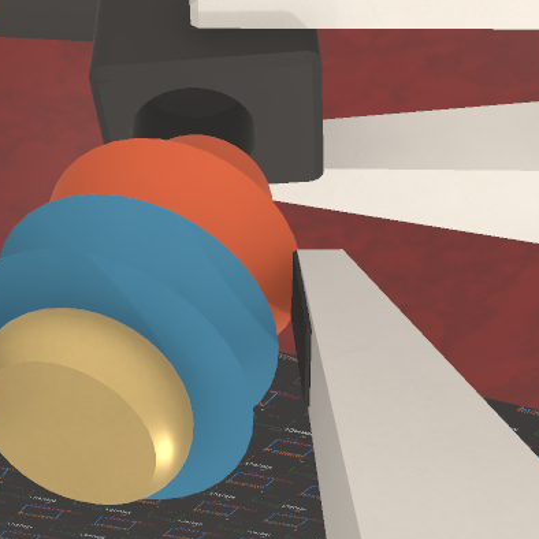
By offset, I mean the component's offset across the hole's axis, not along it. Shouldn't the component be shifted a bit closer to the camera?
No
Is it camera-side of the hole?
Yes.
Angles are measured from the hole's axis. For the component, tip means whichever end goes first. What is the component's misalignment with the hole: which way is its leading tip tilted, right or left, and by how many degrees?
Right, 18 degrees
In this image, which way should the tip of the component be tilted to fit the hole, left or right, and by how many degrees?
Left, 18 degrees
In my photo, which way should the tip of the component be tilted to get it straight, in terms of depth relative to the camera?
Toward the camera
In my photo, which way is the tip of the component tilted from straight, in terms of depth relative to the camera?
Away from the camera
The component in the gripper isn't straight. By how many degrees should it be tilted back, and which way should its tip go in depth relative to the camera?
13°, tip toward the camera
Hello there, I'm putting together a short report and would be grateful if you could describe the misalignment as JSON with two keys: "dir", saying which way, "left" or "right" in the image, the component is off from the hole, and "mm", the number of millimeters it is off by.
{"dir": "right", "mm": 2.7}
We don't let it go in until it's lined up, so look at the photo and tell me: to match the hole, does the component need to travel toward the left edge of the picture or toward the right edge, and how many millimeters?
Toward the left edge, 2.7 mm
